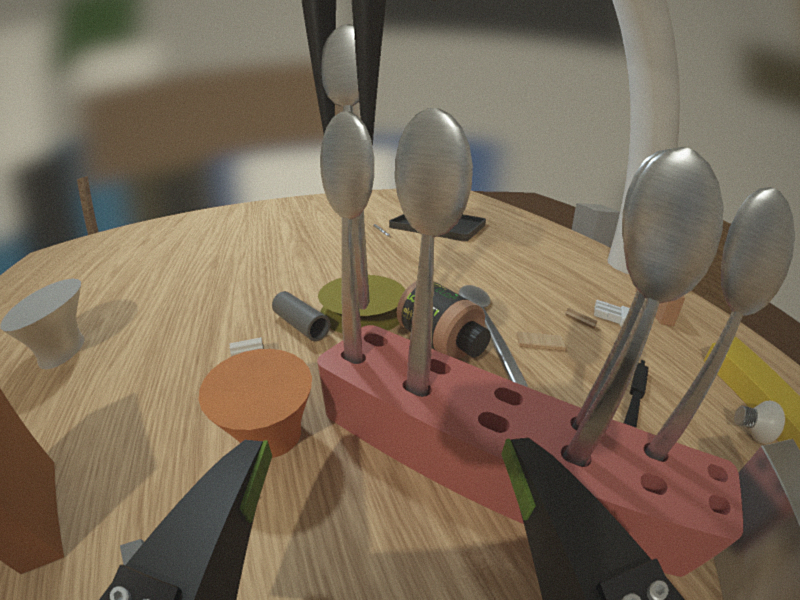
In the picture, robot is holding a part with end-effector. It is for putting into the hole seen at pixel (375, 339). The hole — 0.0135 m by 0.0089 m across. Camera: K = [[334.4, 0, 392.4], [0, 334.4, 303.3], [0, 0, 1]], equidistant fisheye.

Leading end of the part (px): (361, 307)
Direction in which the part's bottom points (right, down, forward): [0.03, 0.89, 0.46]
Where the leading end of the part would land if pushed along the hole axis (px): (362, 325)
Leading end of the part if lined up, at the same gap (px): (375, 321)
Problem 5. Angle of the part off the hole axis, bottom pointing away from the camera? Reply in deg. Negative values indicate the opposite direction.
-2
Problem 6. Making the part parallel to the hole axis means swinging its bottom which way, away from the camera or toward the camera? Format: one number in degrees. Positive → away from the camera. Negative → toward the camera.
+2
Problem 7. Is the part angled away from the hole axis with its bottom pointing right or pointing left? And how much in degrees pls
3° right
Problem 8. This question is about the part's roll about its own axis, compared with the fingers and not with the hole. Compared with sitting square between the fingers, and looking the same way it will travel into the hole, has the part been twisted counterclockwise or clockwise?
counterclockwise
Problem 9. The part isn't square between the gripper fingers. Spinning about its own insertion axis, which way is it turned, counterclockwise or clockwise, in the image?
counterclockwise
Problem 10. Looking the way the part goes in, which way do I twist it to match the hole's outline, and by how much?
Clockwise, 16°
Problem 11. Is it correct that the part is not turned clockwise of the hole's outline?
Yes
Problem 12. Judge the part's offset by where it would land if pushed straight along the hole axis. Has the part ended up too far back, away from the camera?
Yes
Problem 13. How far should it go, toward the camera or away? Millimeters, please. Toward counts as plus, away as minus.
+14.1 mm
